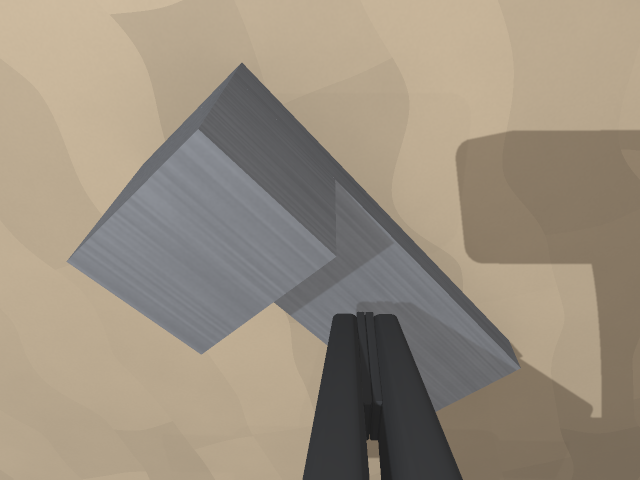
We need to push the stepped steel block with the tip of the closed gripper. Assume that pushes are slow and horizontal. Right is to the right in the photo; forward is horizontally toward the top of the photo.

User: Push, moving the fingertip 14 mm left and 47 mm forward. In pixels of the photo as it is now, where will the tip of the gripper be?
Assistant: (310, 169)

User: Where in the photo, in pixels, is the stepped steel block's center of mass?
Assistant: (301, 253)

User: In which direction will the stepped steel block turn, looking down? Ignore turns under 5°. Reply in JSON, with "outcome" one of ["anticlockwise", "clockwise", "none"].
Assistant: {"outcome": "anticlockwise"}

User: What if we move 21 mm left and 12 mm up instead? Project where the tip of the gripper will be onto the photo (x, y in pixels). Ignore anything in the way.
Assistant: (280, 363)

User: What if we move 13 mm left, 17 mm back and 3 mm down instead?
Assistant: (316, 363)
